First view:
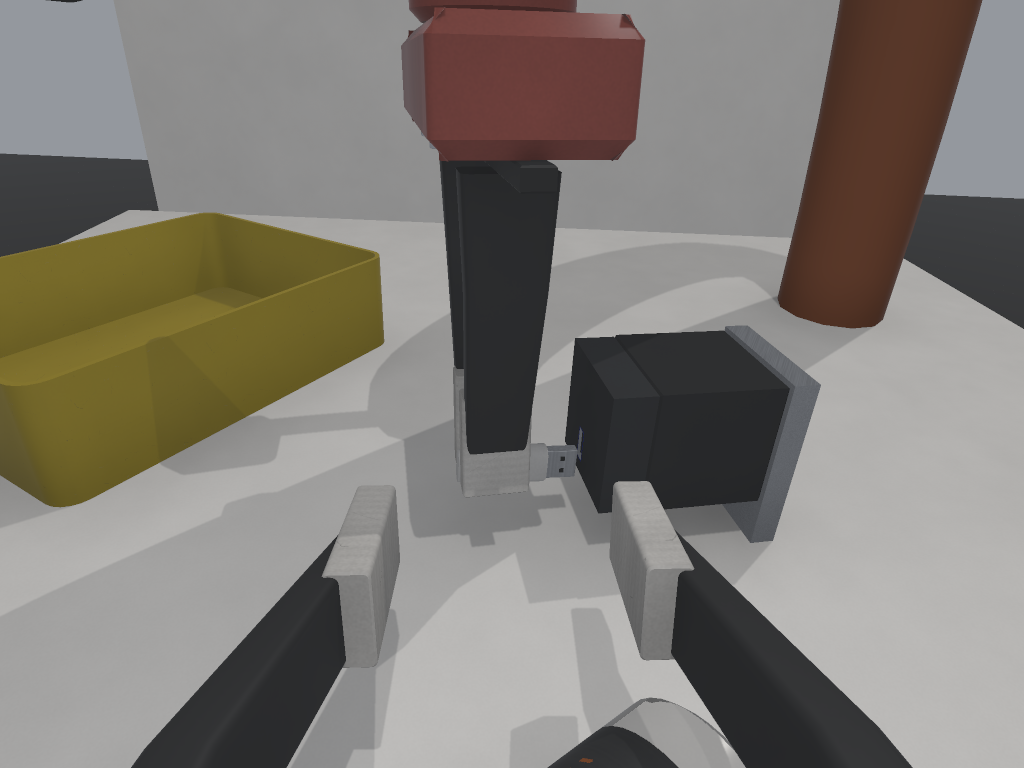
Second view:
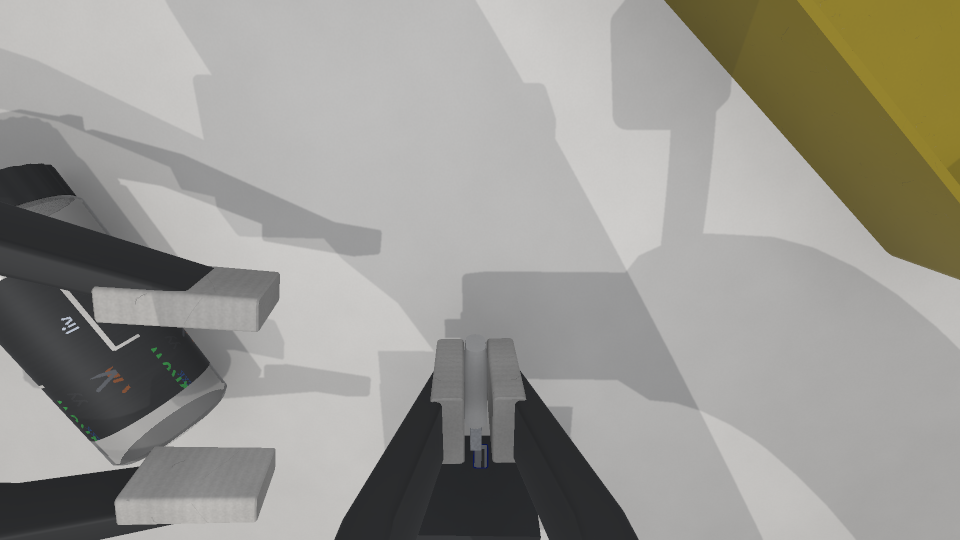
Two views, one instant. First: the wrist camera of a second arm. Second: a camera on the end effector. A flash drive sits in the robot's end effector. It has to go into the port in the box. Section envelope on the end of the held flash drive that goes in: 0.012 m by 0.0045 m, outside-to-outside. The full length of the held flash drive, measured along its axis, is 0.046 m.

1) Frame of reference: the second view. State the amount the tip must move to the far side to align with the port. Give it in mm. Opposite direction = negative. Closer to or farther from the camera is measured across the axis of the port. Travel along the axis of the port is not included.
-6.3
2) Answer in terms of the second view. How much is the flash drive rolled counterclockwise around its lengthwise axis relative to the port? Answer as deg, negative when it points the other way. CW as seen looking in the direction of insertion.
3
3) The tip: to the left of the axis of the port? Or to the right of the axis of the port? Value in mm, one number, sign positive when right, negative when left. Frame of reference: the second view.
-2.1
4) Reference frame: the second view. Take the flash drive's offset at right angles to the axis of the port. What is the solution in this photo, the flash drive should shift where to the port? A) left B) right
B
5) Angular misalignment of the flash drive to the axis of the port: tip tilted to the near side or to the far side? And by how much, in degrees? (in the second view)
far side, 2°
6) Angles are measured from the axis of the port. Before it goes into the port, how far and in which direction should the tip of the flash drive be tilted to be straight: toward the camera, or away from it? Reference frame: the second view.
2° toward the camera
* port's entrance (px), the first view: [580, 443]
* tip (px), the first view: [574, 460]
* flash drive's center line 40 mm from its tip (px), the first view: [472, 465]
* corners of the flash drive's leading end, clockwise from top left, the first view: [574, 444], [578, 450], [574, 476], [571, 470]
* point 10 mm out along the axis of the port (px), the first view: [555, 445]
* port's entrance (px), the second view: [480, 455]
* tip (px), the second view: [475, 440]
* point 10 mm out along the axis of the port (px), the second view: [480, 435]
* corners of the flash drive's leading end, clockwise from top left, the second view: [469, 430], [480, 429], [481, 450], [470, 451]
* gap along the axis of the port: 2.4 mm
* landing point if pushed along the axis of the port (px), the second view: [475, 444]
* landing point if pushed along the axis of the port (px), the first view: [580, 460]
